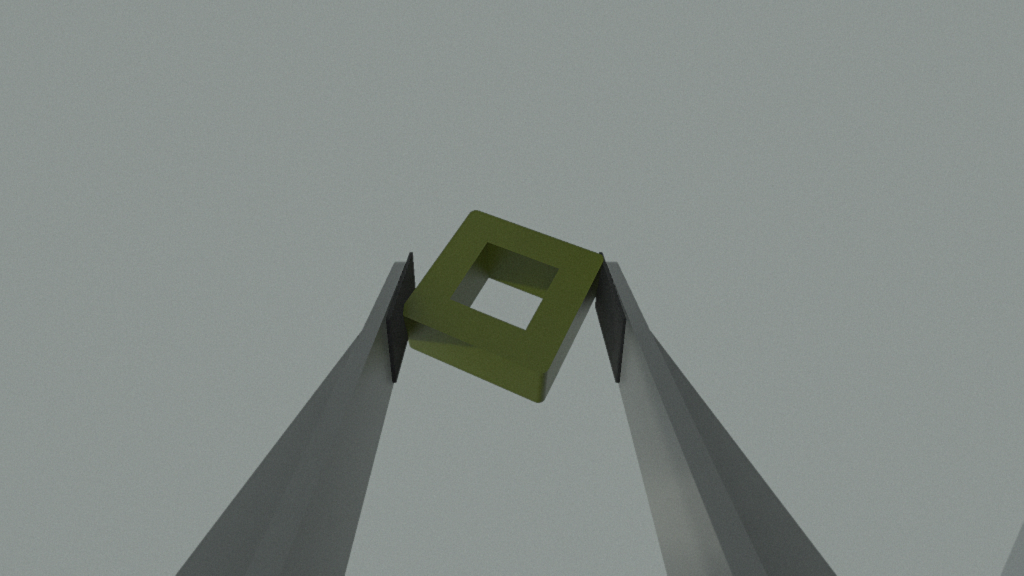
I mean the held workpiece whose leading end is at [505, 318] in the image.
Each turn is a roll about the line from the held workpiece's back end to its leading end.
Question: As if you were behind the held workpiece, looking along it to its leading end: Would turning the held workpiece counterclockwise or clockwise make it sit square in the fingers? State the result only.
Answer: counterclockwise
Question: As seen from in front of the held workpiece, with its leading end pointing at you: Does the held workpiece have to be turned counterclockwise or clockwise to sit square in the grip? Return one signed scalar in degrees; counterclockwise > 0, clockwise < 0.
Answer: -26
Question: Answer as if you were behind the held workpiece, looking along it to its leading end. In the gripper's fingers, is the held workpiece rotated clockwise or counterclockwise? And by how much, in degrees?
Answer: 26° clockwise
